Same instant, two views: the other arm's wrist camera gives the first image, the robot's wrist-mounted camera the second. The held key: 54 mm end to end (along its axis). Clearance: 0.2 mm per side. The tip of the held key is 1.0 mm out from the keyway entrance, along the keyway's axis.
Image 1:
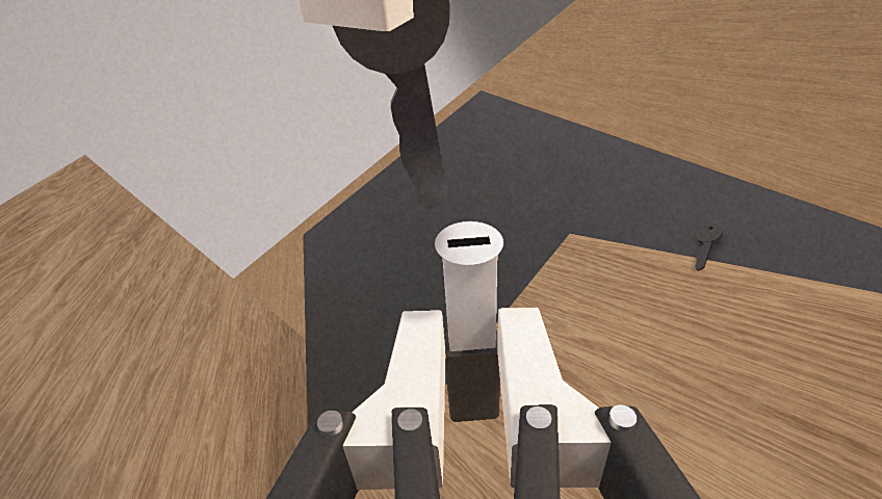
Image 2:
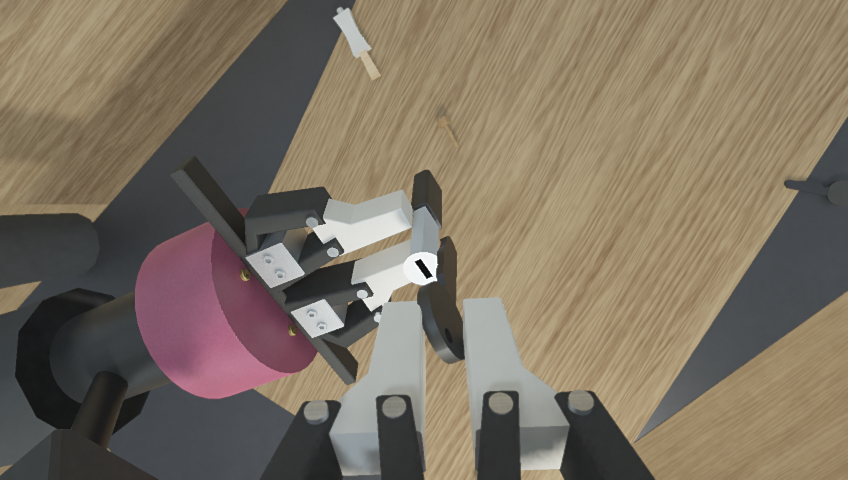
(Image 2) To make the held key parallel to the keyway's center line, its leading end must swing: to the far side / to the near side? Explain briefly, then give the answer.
Leading end at (448, 240)
50 mm back along its center line: (442, 339)
If it were straight, that would be at (450, 352)
The difference has a component of 12.7 px to the near side
At about 2.77 px/mm, that's 12.7 / 2.77 = 4.6 mm
Its tail end leans asin(4.6 / 50) = 5° that way, so its leading end points to the far side
Answer: near side

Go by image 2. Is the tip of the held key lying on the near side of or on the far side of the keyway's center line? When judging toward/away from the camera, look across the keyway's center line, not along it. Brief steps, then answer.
Image 2: leading end at (448, 240), keyway at (423, 268)
Image 1: leading end at (431, 205), keyway at (468, 242)
Let g be the gap along the axis, d the offset away from image 2's camera, and s the offset to the right in image 2
s ≈ 8.3 mm
In image 2 it looks -10.1 mm out along the axis: 0.62 g + 0.79 d - 0.03 s = -10.1
In image 1 it looks 9.0 mm out along the axis: 0.78 g - 0.26 d + 0.57 s = 9.0
Solving: g = 1.0 mm, d = -13.3 mm
Answer: near side

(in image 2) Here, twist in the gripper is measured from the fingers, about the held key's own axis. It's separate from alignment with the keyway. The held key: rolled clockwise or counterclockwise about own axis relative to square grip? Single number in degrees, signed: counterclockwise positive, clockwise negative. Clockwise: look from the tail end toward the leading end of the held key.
+26
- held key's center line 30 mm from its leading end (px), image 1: (405, 82)
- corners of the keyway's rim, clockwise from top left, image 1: (447, 239), (489, 236), (491, 244), (448, 248)
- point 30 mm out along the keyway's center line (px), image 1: (465, 111)
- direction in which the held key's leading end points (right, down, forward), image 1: [0.16, 0.76, 0.63]
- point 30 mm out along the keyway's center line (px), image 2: (420, 329)
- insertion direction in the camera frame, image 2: [0.03, -0.57, 0.82]
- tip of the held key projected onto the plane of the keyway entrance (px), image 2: (448, 238)
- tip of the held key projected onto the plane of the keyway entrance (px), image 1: (431, 208)

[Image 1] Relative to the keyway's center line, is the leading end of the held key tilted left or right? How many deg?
right, 6 degrees

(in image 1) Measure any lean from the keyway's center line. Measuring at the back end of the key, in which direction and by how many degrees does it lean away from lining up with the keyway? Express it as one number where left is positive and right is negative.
+6°
